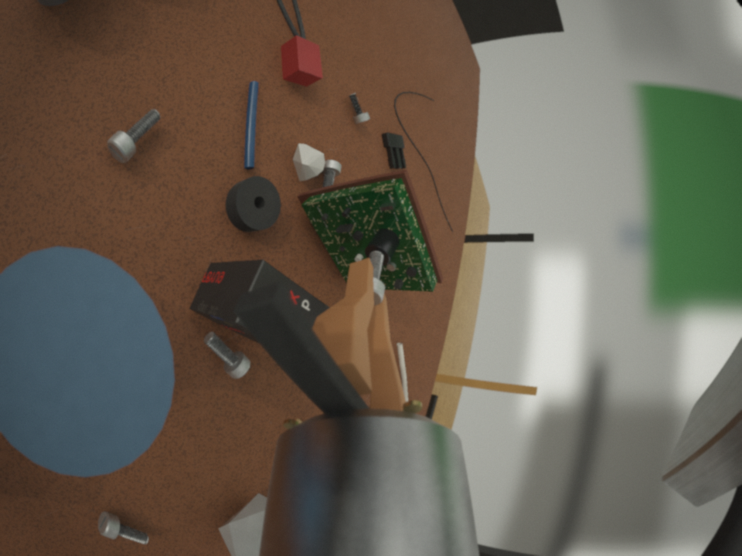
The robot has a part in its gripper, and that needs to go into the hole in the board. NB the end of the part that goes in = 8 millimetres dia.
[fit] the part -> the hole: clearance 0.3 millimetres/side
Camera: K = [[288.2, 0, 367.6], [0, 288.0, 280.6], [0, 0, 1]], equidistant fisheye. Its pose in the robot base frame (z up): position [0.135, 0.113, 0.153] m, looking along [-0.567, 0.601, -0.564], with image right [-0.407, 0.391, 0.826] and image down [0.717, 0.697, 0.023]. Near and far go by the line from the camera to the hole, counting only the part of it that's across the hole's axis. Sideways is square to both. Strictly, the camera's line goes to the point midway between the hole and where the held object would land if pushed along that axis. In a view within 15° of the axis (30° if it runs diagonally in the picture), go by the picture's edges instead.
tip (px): (376, 255)
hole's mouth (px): (376, 256)
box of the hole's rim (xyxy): [370, 250, 383, 261]
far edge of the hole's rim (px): (374, 260)
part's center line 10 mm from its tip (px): (373, 269)
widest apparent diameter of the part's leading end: 14 px
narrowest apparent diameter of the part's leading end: 9 px
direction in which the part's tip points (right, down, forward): [0.18, -0.76, 0.62]
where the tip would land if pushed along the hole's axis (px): (378, 252)

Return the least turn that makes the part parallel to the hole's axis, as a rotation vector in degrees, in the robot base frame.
[0, 13, -7]

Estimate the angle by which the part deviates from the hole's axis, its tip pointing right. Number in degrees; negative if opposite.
-14

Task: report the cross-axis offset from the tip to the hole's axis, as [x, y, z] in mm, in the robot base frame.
[0.1, 2.6, -2.4]

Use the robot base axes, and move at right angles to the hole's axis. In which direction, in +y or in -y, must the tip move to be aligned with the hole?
+y

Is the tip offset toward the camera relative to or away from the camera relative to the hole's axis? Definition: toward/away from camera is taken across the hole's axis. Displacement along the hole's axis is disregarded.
toward

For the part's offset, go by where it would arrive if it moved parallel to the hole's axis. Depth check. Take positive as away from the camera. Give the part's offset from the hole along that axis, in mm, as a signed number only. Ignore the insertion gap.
-3.6
